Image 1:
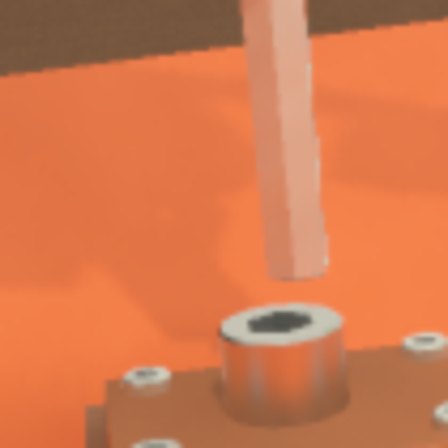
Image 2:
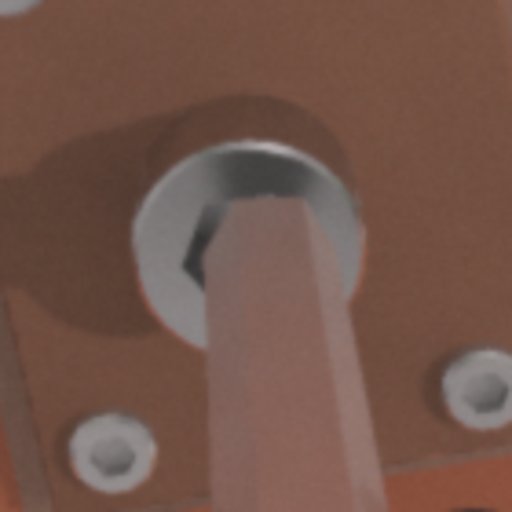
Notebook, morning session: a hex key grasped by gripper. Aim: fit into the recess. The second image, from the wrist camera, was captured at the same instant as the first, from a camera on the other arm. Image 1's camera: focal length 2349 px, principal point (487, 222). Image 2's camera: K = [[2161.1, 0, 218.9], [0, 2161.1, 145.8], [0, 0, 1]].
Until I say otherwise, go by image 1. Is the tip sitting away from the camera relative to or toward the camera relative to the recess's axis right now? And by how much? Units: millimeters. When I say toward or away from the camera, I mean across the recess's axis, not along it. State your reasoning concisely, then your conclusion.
Image 1: tip at (298, 273), recess at (280, 322)
Image 2: tip at (269, 249), recess at (249, 255)
Let g be the gap along the axis, d the offset away from image 1's camera, and s the offset to the right in image 1
s ≈ 2.8 mm
In image 1 it looks 5.7 mm out along the axis: 0.95 g + 0.31 d = 5.7
In image 2 it looks 1.3 mm across the axis (right is positive): -1.0 d - 0.08 s = 1.3
Solving: g = 6.5 mm, d = -1.5 mm
Answer: toward, 1.5 mm

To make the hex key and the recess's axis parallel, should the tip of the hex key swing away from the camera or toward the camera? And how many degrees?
toward, 1°

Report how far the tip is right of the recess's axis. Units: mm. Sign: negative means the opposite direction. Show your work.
Tip at (298, 273), recess at (280, 322)
Gap along the axis ≈ 6.5 mm
Pushed straight in, it lands at (302, 323)
Its miss has a component of 22.6 px right
Scale that way ≈ 8.18 px/mm
Offset = 22.6 / 8.18 = 2.8 mm
Answer: 2.8

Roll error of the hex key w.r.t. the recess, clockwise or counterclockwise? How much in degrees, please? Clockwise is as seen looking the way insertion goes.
clockwise, 9°
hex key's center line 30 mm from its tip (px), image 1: (275, 32)
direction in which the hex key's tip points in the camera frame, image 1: [0.06, 0.95, 0.29]
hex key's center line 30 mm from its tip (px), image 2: (295, 469)
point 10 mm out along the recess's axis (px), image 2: (251, 315)
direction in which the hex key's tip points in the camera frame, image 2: [-0.02, -0.31, 0.95]
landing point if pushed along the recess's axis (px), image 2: (267, 213)
